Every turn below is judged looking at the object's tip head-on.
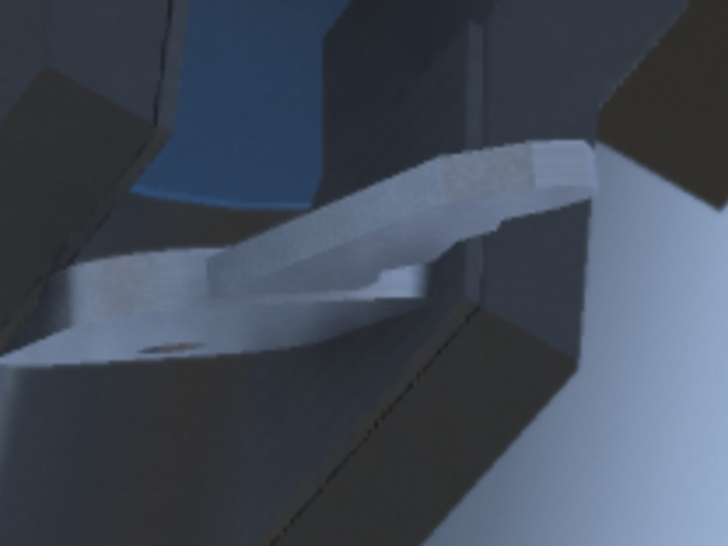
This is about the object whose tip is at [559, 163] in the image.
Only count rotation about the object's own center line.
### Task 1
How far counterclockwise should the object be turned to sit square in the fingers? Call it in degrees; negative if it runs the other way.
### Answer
-30.4
